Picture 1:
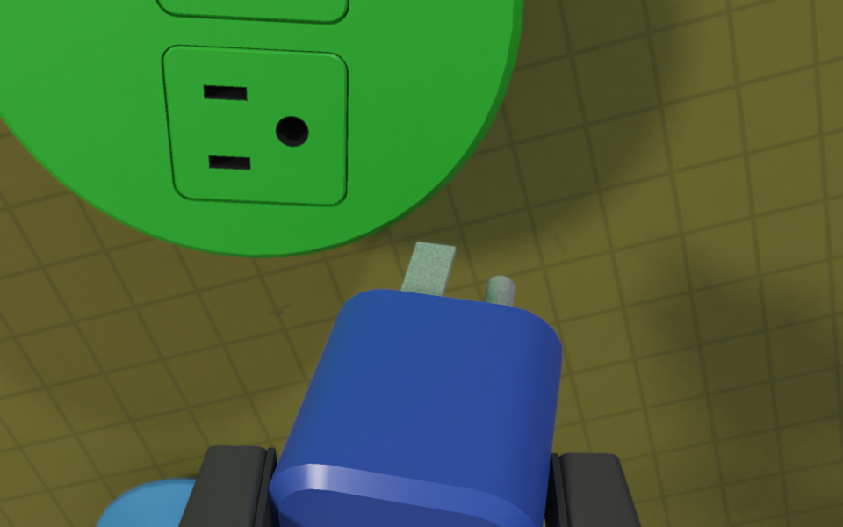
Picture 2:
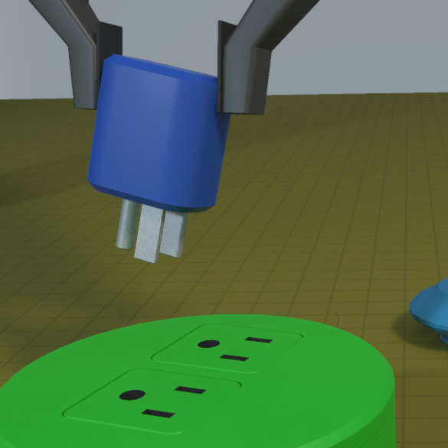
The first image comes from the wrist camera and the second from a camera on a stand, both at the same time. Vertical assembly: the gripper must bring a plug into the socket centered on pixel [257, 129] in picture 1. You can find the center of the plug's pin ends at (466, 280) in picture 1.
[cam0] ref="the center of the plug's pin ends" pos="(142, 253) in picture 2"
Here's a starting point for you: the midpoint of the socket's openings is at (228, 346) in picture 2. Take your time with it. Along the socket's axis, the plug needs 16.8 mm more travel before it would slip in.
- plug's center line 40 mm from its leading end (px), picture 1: (417, 472)
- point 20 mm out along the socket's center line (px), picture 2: (222, 271)
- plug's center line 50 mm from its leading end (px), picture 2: (170, 74)
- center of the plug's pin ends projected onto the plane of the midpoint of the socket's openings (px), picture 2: (148, 310)
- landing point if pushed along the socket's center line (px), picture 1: (462, 232)
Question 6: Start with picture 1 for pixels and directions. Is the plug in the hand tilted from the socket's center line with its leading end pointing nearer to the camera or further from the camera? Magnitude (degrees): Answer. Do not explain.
nearer, 10°
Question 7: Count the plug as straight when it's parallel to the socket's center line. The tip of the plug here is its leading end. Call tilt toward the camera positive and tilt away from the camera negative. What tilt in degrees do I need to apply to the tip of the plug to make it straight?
-10°
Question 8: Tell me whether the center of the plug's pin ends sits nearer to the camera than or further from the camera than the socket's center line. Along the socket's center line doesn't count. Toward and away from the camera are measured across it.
further
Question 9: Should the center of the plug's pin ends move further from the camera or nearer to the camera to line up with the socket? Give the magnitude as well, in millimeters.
nearer, 14 mm
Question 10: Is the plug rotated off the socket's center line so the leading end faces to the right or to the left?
right
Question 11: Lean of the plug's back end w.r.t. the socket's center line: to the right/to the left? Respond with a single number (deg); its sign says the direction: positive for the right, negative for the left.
-10
